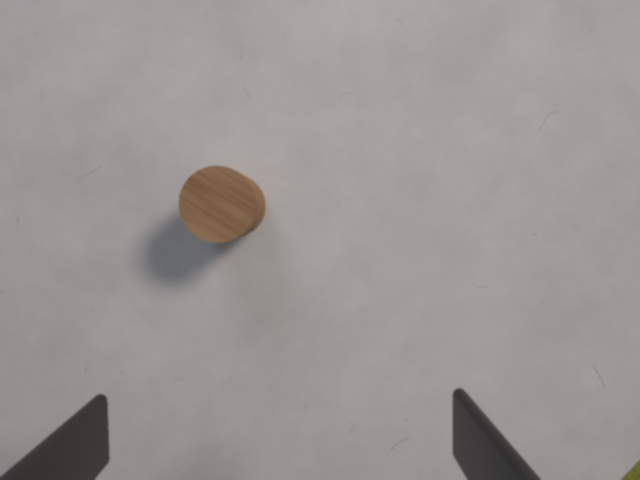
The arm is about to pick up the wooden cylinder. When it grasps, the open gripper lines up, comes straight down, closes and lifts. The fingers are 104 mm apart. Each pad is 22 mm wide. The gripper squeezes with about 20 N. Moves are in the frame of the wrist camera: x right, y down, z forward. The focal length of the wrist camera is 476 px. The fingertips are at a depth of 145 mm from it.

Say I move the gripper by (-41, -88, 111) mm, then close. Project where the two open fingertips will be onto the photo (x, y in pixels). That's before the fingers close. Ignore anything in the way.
(125, 182) and (319, 180)

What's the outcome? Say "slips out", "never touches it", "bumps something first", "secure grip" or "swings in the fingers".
secure grip

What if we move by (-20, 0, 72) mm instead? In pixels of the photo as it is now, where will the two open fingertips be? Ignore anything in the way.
(136, 365) and (365, 362)

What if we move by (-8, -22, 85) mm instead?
(171, 313) and (385, 310)

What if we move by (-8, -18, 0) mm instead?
(84, 369) and (426, 364)

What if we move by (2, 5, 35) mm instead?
(155, 405) and (431, 401)
